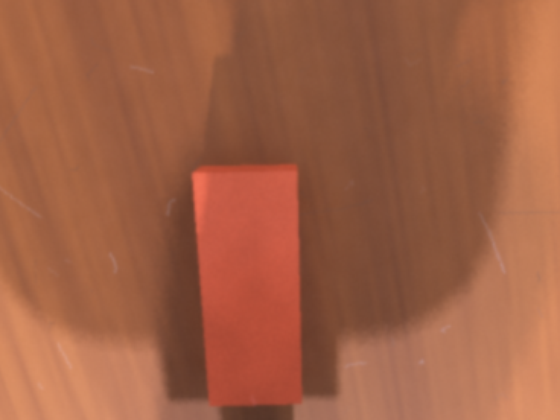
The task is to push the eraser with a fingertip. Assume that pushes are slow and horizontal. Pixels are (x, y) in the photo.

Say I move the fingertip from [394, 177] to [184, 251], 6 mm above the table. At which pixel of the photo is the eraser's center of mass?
[252, 287]

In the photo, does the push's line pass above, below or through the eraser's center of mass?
Above it

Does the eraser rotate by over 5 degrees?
Yes.
